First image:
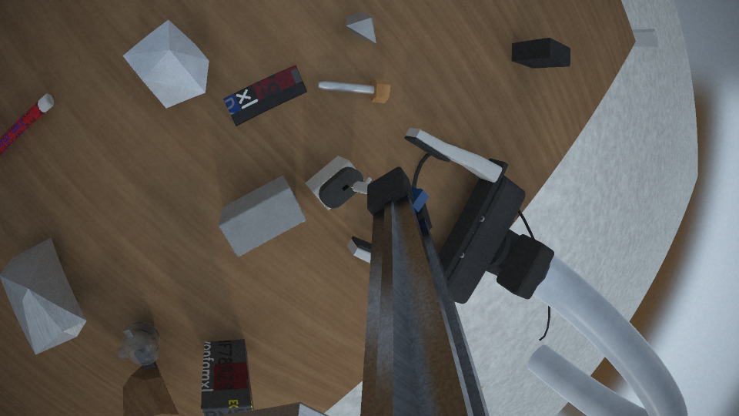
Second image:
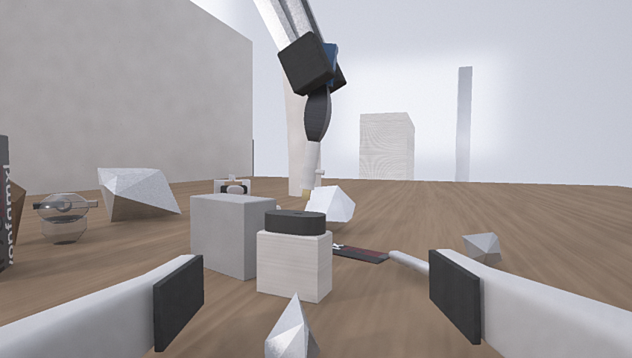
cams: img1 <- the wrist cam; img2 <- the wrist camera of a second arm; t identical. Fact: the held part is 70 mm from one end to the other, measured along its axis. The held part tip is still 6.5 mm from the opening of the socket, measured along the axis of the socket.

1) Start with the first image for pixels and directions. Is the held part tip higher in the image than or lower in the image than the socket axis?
Higher
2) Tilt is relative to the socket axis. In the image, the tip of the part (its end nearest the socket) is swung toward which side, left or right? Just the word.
left
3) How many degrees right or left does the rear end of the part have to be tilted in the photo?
5.3° left.
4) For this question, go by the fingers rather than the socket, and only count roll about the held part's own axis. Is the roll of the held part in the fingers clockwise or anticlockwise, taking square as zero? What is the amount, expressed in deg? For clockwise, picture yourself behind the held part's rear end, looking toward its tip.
Unclear from this view: probably between 5.0 degrees clockwise and 38.0 degrees anticlockwise. A closer look or another angle would help.
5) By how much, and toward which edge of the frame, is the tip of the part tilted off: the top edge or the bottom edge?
6.1° toward the bottom edge
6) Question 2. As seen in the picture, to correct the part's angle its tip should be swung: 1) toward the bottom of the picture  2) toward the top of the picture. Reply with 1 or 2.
2
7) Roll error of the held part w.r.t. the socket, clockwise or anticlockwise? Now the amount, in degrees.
Hard to tell from this view: probably between 5.0 degrees clockwise and 38.0 degrees anticlockwise. I'd look again from closer, or from another side.
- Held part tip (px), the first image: [353, 185]
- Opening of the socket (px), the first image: [345, 187]
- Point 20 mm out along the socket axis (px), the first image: [356, 195]
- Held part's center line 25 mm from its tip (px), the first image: [372, 189]
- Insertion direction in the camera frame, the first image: [-0.37, -0.27, 0.89]
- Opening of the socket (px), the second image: [297, 213]
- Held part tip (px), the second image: [305, 199]
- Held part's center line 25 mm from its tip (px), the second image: [313, 145]
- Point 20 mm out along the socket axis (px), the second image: [297, 170]
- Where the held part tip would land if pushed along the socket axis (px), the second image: [305, 214]
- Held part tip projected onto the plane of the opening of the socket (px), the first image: [350, 183]
